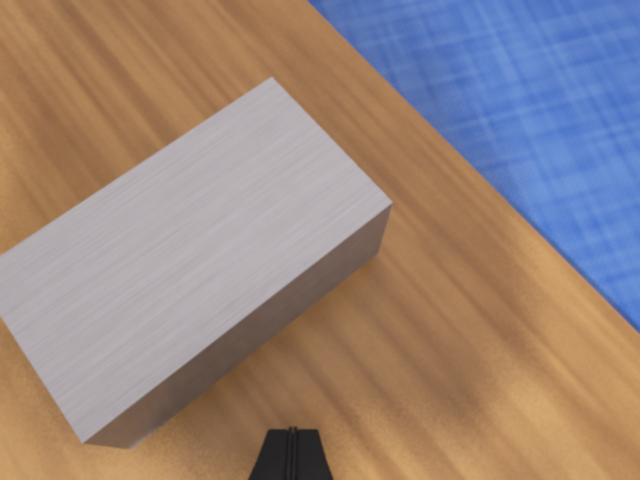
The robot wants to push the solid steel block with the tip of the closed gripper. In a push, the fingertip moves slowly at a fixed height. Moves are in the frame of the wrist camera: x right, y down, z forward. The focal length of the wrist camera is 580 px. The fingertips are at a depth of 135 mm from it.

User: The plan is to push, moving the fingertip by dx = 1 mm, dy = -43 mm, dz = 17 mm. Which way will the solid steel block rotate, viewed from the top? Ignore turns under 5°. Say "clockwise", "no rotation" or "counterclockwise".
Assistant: counterclockwise

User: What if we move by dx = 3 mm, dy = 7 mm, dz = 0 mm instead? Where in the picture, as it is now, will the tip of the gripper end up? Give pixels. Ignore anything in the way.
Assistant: (308, 478)
